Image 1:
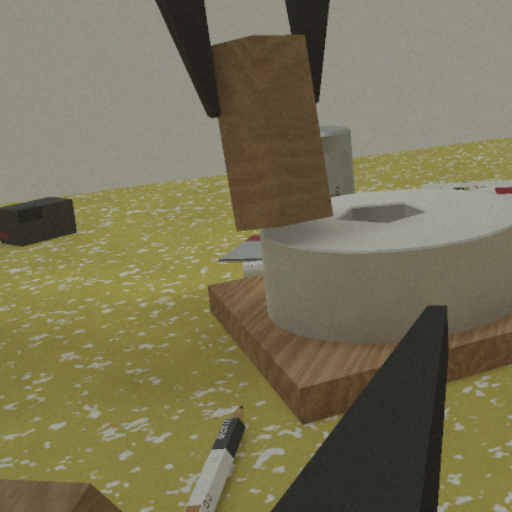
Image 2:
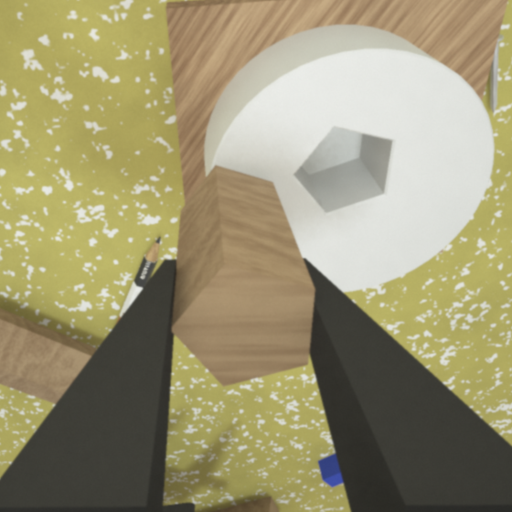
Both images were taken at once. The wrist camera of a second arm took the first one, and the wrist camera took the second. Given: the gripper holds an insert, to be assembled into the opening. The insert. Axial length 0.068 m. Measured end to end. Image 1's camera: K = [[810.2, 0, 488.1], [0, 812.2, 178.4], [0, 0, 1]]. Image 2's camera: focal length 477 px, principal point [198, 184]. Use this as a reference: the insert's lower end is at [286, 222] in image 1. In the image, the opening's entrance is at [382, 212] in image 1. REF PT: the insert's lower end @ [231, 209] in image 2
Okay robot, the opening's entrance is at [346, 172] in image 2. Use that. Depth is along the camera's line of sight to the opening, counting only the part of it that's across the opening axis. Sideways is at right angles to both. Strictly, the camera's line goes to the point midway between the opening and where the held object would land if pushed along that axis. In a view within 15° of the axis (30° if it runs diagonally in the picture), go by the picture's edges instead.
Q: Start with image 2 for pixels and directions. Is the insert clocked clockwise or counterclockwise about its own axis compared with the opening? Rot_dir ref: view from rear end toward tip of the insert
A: clockwise
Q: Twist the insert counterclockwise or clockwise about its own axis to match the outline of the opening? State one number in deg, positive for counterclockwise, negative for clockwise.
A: 3
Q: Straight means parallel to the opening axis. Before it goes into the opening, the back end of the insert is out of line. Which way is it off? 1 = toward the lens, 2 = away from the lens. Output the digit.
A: 1
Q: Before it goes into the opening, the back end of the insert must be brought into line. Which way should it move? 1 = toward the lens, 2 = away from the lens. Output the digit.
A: 2
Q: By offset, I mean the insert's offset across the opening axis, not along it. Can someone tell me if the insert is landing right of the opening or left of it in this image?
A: It's landing left of it.
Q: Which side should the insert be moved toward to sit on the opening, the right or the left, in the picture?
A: right
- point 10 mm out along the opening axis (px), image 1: [380, 188]
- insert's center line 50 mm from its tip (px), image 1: [265, 90]
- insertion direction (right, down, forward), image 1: [0.04, 0.98, 0.19]
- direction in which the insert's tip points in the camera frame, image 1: [0.15, 0.99, 0.05]
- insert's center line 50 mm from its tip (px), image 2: [241, 286]
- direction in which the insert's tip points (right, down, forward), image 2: [0.00, -0.37, 0.93]
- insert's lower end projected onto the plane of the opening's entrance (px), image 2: [229, 203]
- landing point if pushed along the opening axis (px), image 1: [287, 233]
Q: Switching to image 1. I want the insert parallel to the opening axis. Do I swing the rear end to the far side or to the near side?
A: near side
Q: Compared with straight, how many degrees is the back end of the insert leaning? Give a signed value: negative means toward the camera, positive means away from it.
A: +9°
